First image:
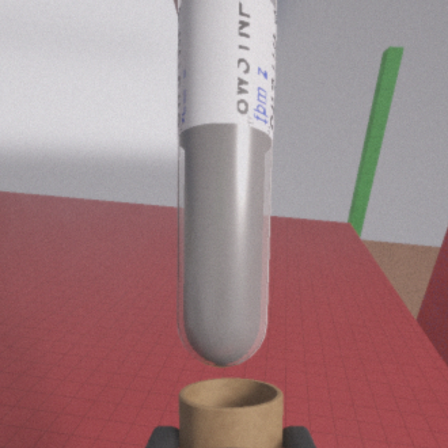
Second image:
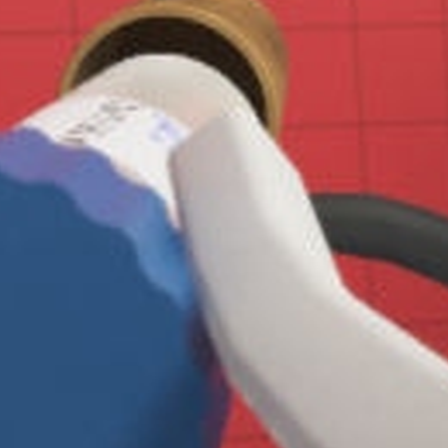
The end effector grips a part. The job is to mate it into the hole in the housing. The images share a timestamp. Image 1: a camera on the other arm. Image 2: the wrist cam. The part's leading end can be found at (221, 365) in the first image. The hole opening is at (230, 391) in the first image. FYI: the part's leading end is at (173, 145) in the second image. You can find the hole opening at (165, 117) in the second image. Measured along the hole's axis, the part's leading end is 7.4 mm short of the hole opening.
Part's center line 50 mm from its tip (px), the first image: (224, 169)
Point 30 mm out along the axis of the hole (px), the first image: (230, 279)
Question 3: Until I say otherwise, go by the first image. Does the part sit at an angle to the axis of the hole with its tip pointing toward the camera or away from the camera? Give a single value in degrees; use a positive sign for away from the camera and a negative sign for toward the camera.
-1
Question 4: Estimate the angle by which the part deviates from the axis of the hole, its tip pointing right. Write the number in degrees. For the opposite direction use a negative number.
-1
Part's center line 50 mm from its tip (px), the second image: (112, 220)
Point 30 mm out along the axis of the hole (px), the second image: (140, 155)
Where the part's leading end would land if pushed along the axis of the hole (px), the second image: (178, 136)
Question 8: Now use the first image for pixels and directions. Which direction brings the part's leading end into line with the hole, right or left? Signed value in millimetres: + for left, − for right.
-3
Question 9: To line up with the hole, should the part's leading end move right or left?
Right
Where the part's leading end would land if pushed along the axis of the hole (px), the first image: (221, 392)
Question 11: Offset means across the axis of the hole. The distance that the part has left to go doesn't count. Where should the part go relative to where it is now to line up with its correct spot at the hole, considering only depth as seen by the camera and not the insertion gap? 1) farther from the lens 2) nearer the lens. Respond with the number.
1
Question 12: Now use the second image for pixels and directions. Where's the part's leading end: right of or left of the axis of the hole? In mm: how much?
Right, 2 mm
